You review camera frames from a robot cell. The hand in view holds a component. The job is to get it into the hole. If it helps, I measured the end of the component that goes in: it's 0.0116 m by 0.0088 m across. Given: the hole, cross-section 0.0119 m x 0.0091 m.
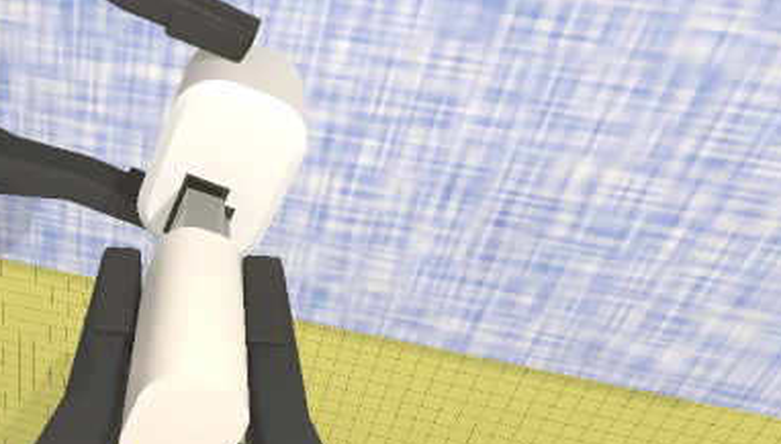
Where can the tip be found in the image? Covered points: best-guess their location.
[194, 219]

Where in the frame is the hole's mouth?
[195, 211]

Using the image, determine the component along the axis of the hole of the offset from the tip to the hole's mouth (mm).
3.0 mm

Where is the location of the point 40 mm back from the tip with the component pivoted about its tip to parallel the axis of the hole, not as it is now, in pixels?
[158, 382]

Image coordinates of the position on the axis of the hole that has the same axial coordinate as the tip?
[193, 219]

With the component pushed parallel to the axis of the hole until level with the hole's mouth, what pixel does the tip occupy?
[196, 211]

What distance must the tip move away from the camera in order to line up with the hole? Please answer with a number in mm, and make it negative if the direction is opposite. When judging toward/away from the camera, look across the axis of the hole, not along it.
0.0

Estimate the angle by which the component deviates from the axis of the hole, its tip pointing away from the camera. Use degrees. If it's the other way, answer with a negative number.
-1
